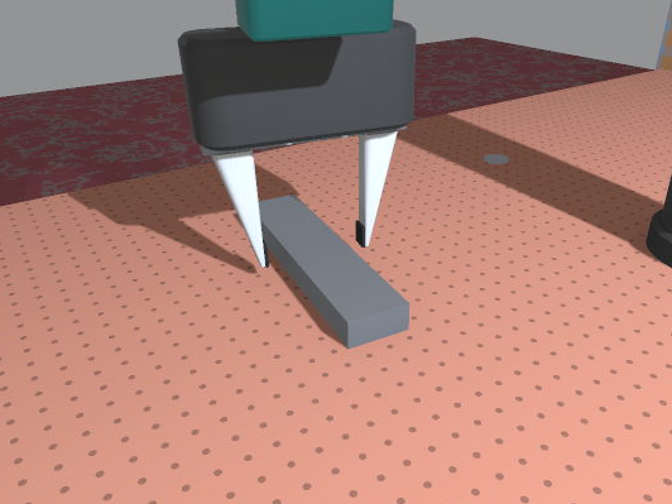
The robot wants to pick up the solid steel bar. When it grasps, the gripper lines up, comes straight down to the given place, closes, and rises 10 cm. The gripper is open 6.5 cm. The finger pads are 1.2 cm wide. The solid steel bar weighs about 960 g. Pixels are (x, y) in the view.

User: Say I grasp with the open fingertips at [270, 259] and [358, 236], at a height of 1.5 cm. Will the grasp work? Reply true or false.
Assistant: true
